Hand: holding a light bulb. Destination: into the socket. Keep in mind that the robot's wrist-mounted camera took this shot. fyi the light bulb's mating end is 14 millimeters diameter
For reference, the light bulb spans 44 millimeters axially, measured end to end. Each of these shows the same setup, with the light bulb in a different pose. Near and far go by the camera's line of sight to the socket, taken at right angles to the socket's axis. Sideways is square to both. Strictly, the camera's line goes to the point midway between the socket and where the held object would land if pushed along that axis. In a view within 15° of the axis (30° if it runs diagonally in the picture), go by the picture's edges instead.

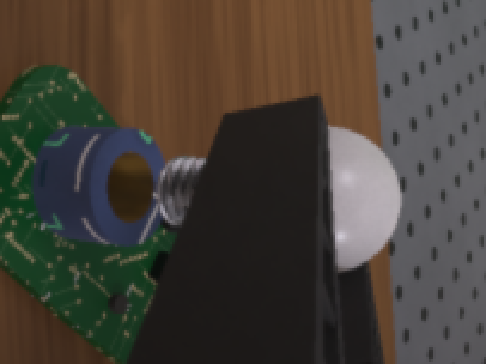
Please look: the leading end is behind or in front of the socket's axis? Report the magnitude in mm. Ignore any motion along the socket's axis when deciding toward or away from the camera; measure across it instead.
0 mm

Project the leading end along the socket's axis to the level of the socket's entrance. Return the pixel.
(131, 188)

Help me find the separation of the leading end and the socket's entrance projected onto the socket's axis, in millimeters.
11 mm

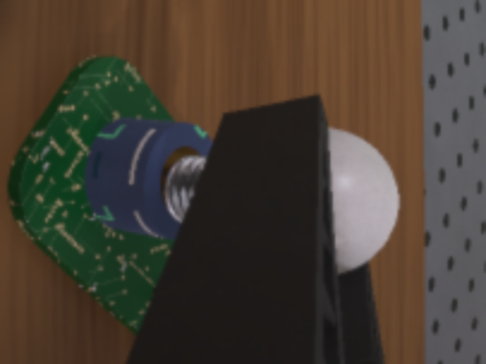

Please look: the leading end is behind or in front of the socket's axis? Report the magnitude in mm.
In front, 2 mm

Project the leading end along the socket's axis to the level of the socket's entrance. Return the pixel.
(176, 188)

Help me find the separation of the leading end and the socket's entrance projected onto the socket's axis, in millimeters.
3 mm

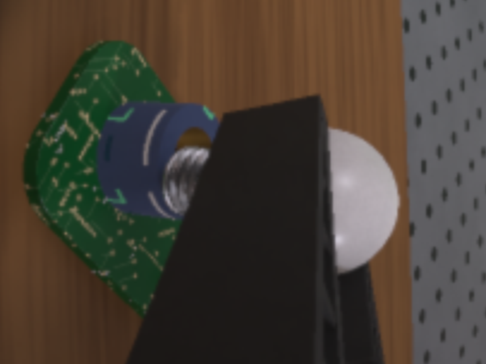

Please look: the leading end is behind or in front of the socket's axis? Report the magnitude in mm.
In front, 6 mm

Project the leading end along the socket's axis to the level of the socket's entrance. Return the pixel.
(176, 179)

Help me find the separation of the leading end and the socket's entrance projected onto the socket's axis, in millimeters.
2 mm

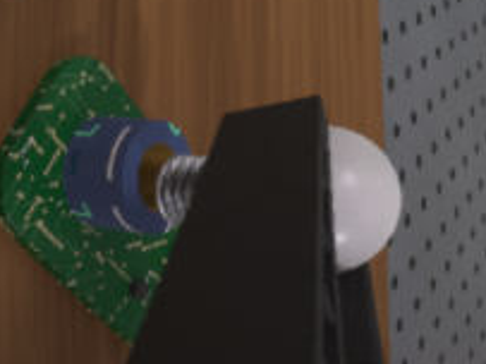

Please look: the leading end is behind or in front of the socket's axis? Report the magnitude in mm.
In front, 8 mm

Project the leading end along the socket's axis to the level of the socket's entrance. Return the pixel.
(135, 184)

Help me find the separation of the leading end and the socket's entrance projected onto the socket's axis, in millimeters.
9 mm

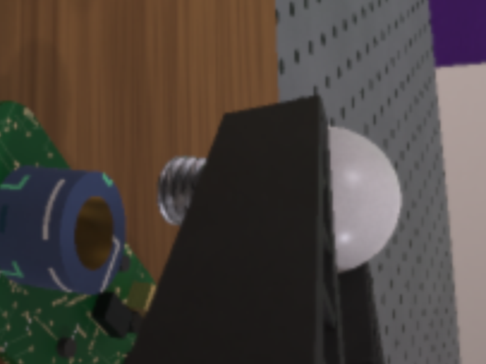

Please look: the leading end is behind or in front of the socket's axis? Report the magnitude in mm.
Behind, 8 mm

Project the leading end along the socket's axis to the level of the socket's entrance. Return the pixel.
(118, 187)

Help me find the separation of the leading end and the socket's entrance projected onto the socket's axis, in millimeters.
12 mm

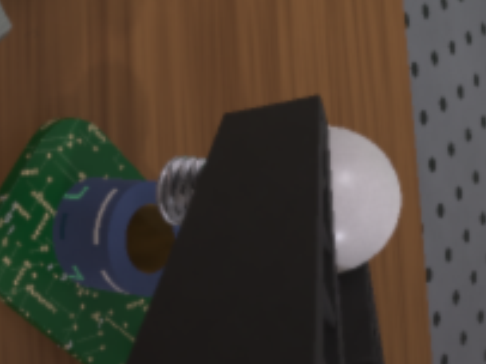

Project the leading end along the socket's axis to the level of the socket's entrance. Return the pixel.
(137, 188)

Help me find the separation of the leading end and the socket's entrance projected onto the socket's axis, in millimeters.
10 mm

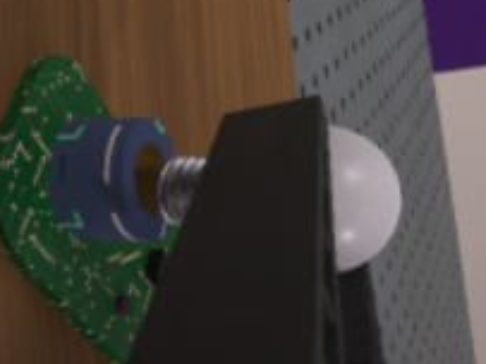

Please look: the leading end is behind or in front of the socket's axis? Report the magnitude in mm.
Behind, 3 mm

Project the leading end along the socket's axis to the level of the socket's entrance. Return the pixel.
(159, 190)

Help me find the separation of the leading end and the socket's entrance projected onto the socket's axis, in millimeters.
3 mm

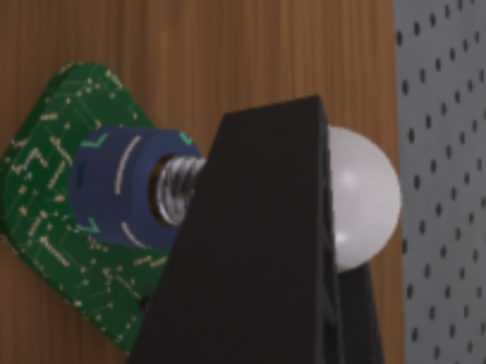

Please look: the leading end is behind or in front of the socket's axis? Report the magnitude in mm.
0 mm

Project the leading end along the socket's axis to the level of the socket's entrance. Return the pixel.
(170, 190)

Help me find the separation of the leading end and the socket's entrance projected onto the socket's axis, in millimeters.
1 mm
